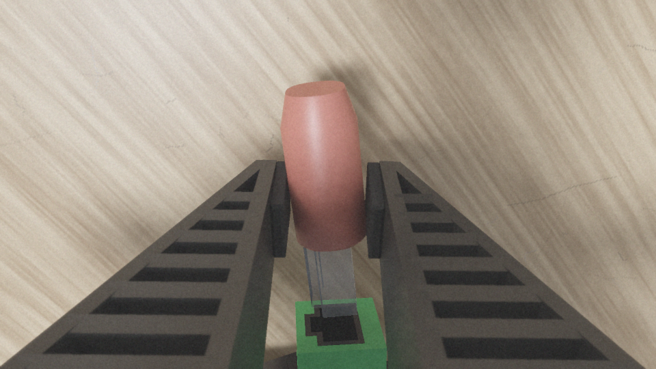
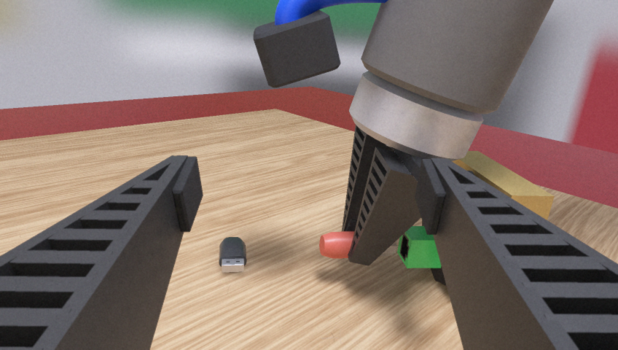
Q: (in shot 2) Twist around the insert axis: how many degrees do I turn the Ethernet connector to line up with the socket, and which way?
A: 5°, counterclockwise
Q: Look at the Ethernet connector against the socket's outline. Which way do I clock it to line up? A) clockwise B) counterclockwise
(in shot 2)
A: B
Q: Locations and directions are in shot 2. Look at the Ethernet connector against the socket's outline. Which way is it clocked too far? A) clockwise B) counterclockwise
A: A
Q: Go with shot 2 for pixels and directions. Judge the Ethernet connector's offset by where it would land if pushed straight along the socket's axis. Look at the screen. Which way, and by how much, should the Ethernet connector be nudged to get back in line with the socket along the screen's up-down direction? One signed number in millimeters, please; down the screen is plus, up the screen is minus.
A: +2 mm
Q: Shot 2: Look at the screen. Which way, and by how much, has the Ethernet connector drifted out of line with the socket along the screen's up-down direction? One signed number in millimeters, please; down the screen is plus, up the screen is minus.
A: -2 mm
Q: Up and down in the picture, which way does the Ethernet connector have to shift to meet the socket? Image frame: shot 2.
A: Down
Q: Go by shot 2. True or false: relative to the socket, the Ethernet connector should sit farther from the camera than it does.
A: True
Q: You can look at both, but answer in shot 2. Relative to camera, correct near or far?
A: Far
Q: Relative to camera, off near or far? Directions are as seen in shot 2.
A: Near
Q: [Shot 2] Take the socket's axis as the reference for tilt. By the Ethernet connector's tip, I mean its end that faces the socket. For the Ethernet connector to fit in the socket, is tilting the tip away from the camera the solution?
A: No
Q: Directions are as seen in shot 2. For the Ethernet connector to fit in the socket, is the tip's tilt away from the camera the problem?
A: Yes
